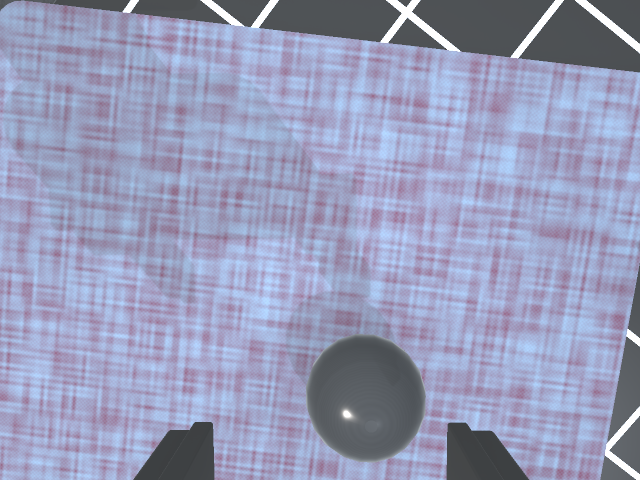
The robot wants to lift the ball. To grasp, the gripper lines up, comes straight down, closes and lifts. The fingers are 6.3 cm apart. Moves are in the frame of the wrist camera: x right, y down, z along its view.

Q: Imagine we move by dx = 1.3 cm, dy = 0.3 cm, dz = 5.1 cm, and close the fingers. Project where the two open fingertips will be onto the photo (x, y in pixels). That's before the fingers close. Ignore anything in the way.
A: (280, 391) and (439, 391)

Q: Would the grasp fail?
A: No.

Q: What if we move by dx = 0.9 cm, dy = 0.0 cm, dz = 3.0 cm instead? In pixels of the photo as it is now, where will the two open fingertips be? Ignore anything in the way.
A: (263, 405) and (446, 405)

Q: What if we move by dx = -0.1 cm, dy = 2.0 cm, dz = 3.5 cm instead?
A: (236, 454) and (412, 455)

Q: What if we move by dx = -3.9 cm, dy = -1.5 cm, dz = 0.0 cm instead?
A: (70, 396) and (300, 396)

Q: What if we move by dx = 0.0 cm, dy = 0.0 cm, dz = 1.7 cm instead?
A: (228, 422) and (429, 423)

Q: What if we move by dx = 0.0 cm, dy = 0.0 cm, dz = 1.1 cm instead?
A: (223, 431) and (434, 432)
